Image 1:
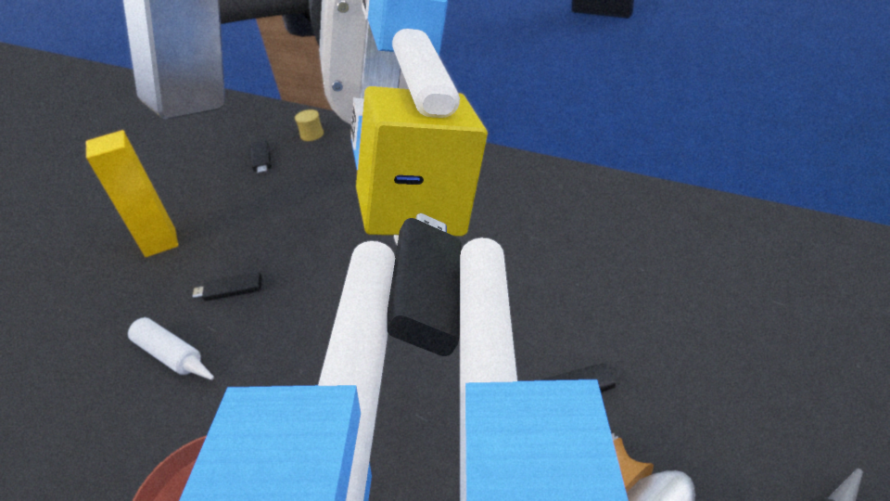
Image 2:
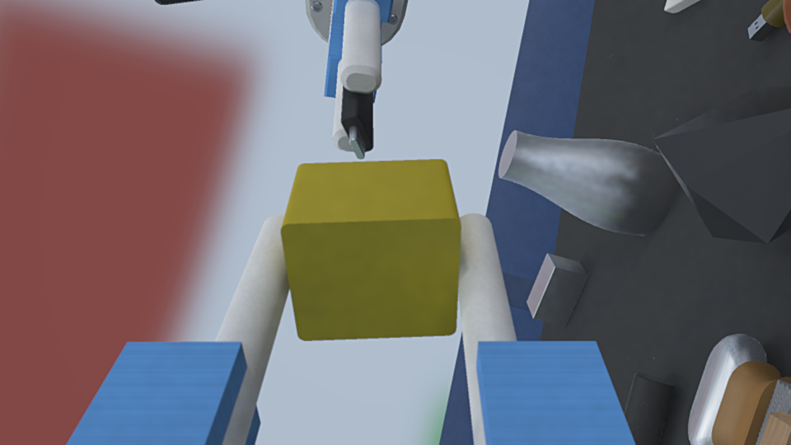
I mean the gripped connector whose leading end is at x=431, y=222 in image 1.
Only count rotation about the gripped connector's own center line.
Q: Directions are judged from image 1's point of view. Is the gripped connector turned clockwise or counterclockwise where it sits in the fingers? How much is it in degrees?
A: clockwise, 30 degrees
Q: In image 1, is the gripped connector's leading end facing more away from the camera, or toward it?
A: away
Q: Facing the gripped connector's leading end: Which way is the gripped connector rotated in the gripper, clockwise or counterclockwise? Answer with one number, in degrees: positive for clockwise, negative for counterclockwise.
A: -30
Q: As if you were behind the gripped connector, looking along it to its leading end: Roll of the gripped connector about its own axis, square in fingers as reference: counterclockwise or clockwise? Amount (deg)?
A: clockwise, 30 degrees
